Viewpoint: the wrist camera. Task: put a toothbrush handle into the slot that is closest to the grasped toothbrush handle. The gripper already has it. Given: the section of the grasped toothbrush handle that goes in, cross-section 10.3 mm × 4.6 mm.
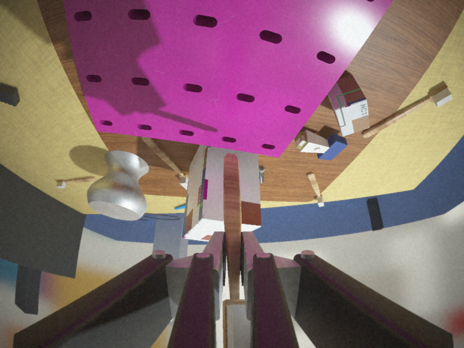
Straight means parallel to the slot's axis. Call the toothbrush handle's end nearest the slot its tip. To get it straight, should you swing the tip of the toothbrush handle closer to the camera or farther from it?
closer

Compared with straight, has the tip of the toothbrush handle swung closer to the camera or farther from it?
farther

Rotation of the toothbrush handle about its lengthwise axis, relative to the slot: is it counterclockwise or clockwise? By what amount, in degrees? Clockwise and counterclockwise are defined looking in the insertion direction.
Hard to tell from this view: probably between 26 degrees clockwise and 2 degrees counterclockwise. A closer look or another angle would help.
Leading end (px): (231, 154)
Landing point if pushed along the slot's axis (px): (231, 133)
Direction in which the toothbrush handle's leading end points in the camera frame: [-0.02, -0.80, 0.60]
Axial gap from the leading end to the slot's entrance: 18.6 mm
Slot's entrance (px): (228, 139)

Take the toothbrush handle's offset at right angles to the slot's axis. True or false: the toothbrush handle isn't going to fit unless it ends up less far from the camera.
False

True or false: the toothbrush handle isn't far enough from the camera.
True

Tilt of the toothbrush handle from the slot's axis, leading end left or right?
Left

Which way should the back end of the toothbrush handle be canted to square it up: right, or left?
It should be canted left.

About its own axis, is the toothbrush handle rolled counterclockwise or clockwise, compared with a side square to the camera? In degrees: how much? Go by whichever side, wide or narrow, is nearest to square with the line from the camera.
Hard to tell from this view: probably between 37 degrees clockwise and 9 degrees clockwise. A closer look or another angle would help.

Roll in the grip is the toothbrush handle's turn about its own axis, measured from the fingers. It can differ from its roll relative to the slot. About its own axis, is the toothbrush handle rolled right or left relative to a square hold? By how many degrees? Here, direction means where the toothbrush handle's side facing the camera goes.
Hard to tell from this view: somewhere between 13 degrees right and 41 degrees right. I'd look again from closer, or from another side.
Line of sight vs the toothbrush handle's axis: 47 degrees
